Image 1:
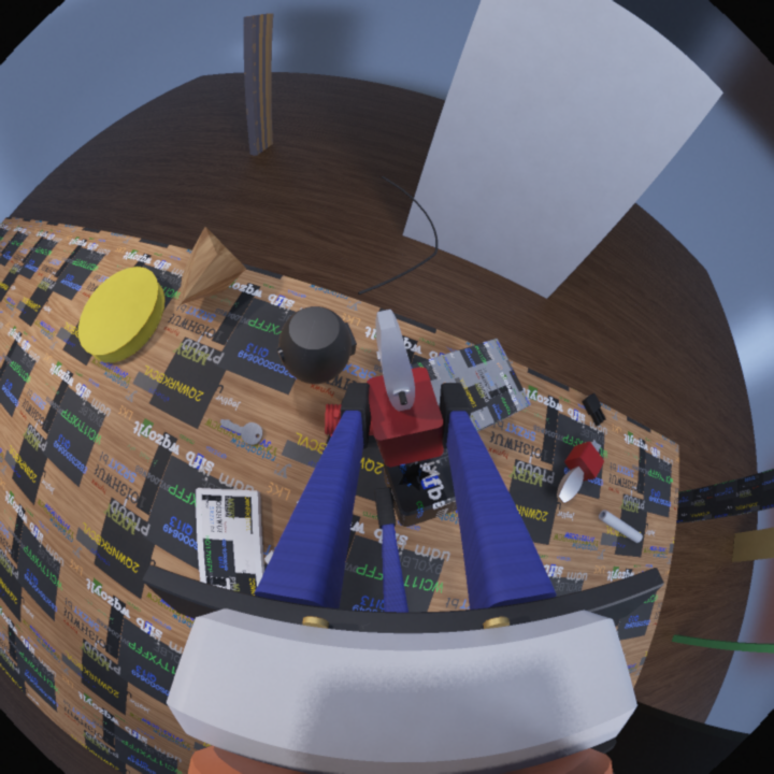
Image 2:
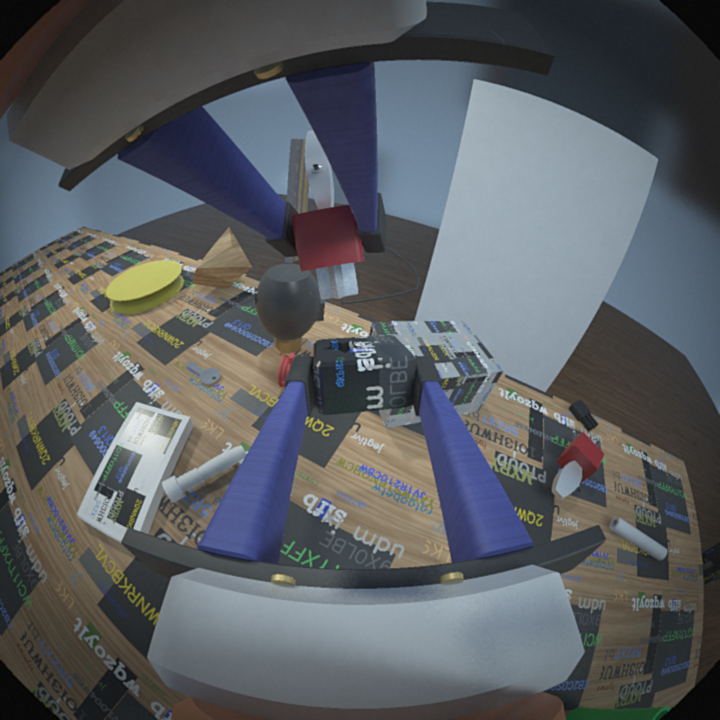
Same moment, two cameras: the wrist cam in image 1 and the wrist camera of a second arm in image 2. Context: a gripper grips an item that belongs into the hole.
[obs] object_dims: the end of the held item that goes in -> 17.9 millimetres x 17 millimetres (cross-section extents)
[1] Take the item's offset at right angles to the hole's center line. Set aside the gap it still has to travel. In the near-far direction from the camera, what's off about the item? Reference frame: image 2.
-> It's too far from the camera.
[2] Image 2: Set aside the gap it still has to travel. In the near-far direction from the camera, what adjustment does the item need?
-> Move it nearer the camera.
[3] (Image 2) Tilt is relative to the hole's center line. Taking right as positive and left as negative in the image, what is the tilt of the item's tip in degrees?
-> 7.2°
